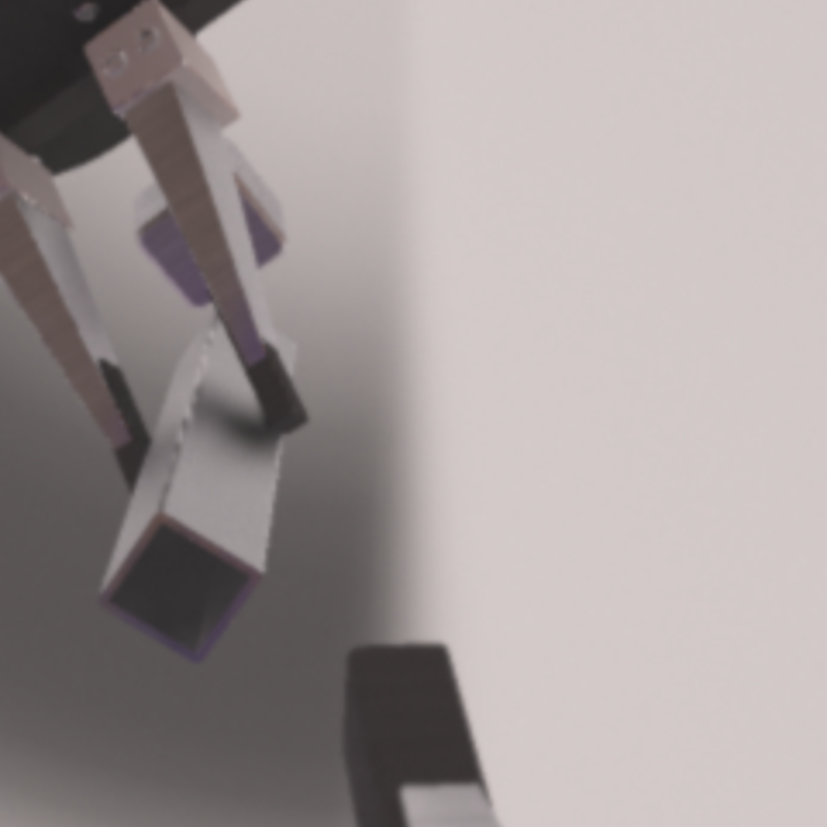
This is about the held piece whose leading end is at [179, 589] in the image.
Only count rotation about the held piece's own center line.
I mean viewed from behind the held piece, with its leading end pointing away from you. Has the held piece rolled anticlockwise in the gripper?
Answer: No

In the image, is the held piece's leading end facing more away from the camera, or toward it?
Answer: Toward
